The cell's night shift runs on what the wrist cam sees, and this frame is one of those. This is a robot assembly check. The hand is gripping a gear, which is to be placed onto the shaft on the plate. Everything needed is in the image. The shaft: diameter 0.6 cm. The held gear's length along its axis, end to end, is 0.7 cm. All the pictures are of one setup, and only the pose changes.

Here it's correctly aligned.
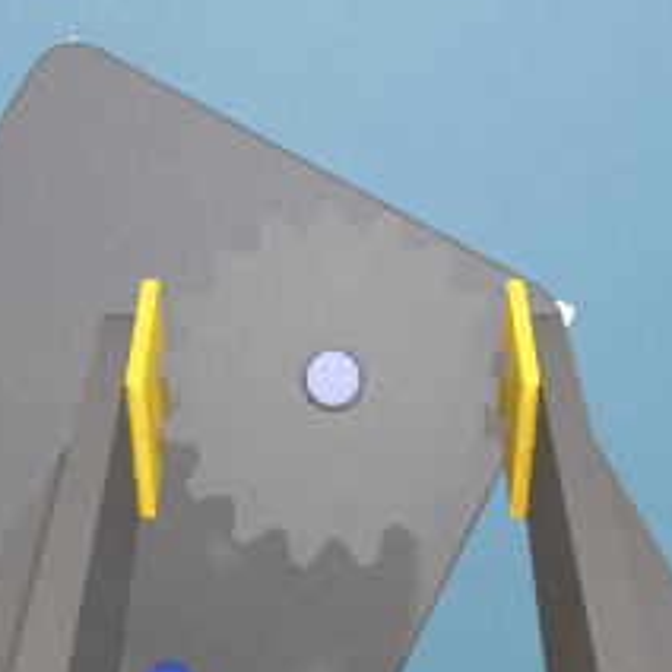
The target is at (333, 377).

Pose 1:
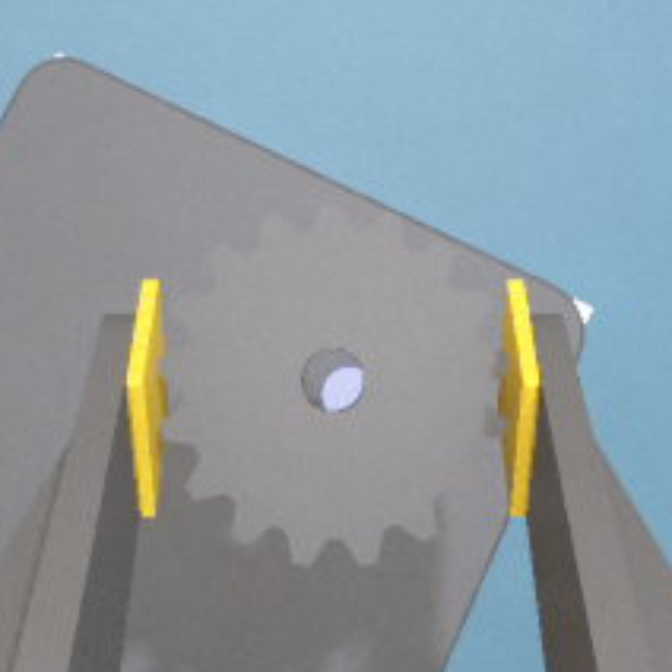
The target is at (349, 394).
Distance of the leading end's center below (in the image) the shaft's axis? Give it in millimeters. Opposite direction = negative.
-1.8
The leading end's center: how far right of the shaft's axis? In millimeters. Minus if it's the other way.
-1.8
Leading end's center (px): (333, 379)
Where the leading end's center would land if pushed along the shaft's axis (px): (333, 378)
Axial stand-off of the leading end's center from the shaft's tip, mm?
Hard to tell from nearly end-on: roughly 0 to 15 mm. A look from the side would help.

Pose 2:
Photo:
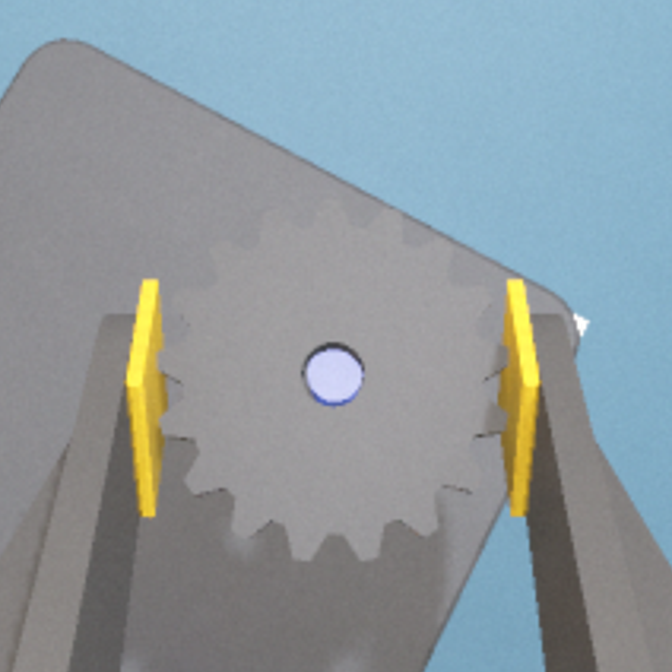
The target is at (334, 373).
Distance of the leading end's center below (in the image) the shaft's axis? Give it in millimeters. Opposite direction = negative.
1.2
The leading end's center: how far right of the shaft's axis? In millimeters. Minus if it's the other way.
-0.2
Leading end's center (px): (333, 380)
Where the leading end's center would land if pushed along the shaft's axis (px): (333, 384)
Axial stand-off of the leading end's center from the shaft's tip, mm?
Hard to tell from nearly end-on: roughly 0 to 12 mm. A look from the side would help.

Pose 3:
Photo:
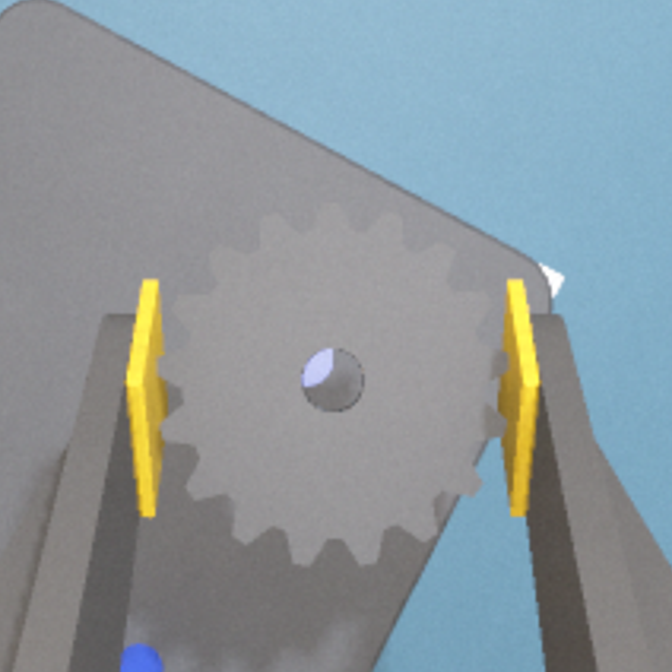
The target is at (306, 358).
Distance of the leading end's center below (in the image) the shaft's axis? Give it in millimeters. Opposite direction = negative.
1.8
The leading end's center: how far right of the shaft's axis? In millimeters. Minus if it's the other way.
2.9
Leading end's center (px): (333, 379)
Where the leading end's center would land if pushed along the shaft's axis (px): (332, 375)
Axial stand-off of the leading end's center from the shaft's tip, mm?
Hard to tell from nearly end-on: roughly 0 to 12 mm. A look from the side would help.

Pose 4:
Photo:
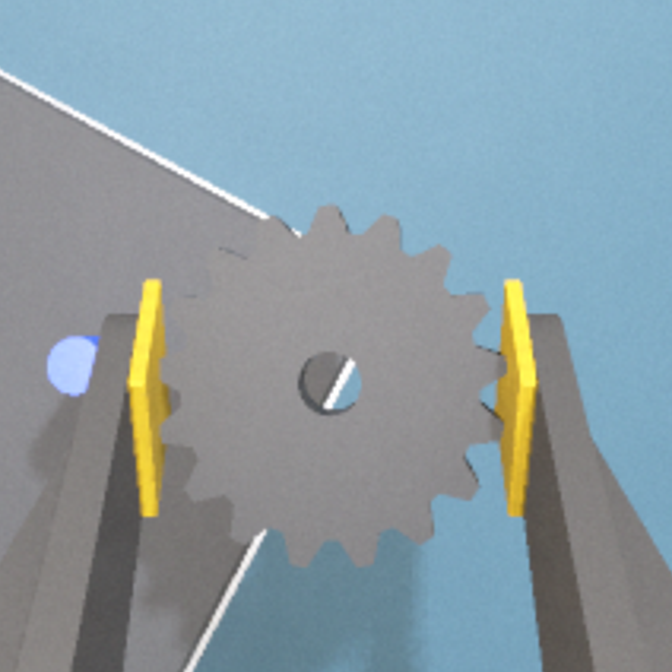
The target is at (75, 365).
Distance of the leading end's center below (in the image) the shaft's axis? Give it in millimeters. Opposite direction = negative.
1.2
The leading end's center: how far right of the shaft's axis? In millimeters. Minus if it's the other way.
28.0
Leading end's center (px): (334, 378)
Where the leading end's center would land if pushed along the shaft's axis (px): (335, 377)
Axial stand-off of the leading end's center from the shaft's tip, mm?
Hard to tell from nearly end-on: roughly 0 to 8 mm. A look from the side would help.

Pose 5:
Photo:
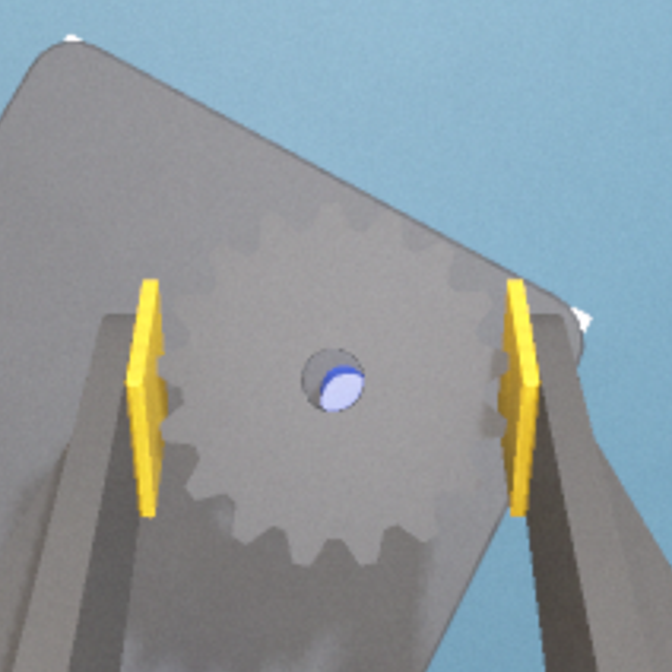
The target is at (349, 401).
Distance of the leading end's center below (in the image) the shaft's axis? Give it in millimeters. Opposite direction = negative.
-2.8
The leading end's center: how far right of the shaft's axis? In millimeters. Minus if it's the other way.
-1.9
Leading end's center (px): (333, 379)
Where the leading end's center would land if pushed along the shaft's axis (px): (331, 375)
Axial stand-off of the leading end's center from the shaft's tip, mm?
Hard to tell from nearly end-on: roughly 0 to 15 mm. A look from the side would help.

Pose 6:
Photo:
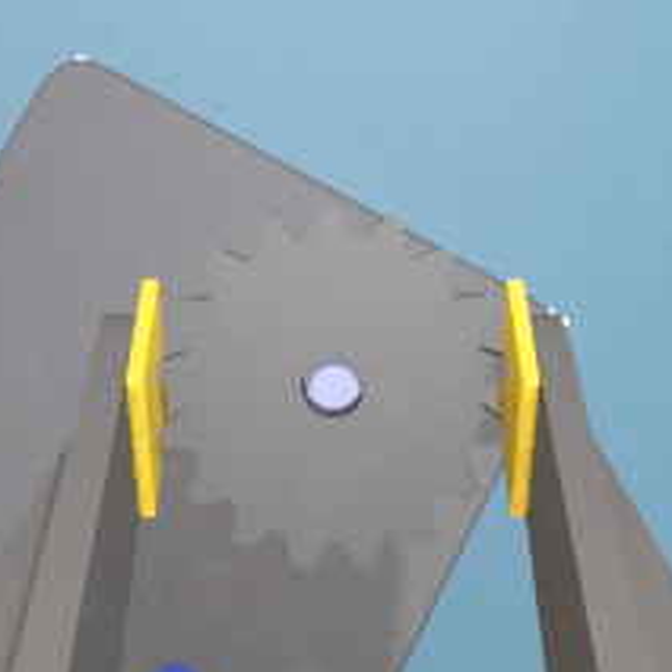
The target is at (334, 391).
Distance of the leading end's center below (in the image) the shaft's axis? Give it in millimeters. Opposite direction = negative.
-2.0
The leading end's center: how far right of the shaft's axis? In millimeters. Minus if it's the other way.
-0.1
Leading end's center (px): (333, 377)
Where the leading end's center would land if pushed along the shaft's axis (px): (333, 374)
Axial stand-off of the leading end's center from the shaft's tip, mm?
Hard to tell from nearly end-on: roughly 9 to 28 mm. A look from the side would help.

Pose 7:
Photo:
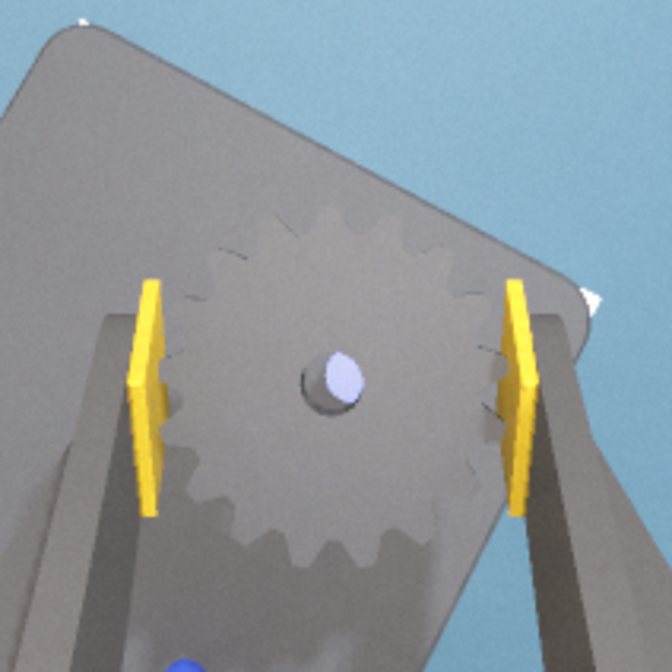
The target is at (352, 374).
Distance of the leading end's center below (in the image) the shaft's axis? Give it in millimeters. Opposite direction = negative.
0.0
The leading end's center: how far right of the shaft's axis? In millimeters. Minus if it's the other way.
-2.0
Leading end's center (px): (333, 378)
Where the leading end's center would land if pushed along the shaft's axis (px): (334, 374)
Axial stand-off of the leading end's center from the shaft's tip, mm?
Hard to tell from nearly end-on: roughly 0 to 16 mm. A look from the side would help.
